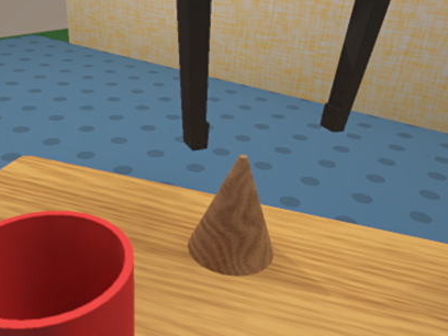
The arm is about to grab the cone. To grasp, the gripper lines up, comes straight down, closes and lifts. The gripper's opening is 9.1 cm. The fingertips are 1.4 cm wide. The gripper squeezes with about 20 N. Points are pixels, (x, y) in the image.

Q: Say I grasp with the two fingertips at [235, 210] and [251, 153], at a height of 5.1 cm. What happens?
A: It's held firmly, and lifts cleanly.
